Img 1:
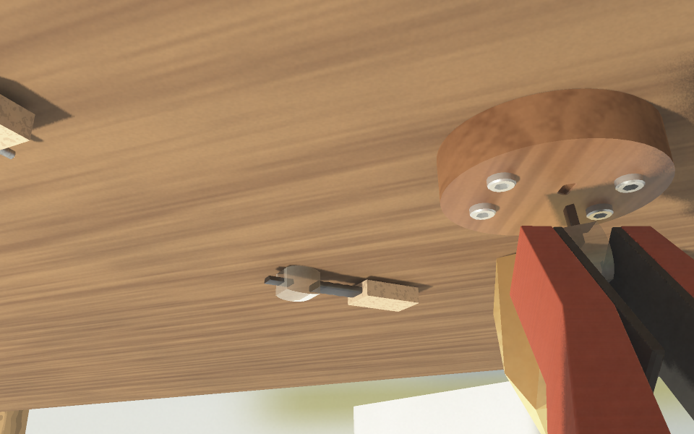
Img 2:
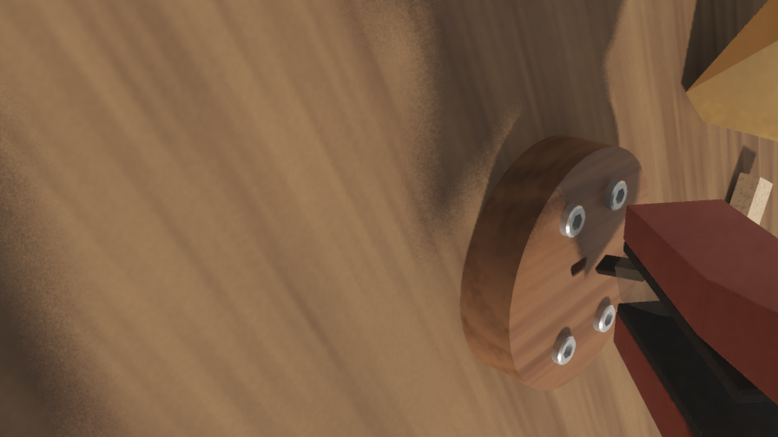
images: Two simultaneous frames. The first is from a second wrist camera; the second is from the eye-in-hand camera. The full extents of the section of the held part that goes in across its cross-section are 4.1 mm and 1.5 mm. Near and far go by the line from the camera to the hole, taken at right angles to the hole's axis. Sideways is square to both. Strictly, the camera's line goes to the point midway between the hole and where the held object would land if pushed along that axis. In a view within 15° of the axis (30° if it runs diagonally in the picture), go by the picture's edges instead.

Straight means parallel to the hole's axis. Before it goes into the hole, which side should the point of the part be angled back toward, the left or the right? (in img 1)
It should be angled back toward the right.
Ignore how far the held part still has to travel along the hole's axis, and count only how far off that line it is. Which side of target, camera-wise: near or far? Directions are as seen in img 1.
Far.
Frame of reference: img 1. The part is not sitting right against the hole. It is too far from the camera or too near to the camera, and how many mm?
Too far from the camera, by 2 mm.
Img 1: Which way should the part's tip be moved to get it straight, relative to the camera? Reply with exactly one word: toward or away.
away
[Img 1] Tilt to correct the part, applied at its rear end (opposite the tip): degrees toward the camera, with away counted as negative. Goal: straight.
6.8°
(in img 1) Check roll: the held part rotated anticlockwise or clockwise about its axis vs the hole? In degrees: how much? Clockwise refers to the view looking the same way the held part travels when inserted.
Anticlockwise, 12.8°
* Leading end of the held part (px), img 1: [568, 207]
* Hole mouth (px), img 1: [566, 189]
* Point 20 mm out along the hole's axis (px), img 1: [584, 294]
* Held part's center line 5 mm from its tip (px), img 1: [575, 233]
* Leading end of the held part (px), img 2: [601, 264]
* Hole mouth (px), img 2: [578, 267]
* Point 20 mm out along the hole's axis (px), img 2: [699, 310]
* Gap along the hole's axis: 0.3 cm
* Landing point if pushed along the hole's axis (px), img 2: [585, 259]
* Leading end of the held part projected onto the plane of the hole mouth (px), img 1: [565, 193]
